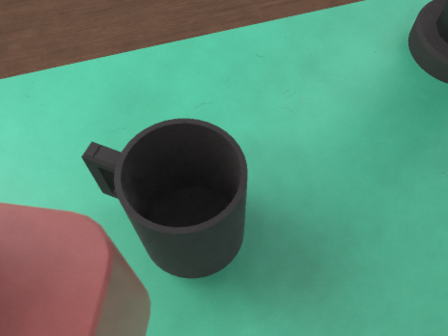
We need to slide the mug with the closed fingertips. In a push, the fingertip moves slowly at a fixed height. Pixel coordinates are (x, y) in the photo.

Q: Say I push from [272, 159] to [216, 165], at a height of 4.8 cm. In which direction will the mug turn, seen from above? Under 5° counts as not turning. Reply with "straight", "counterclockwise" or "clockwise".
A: counterclockwise
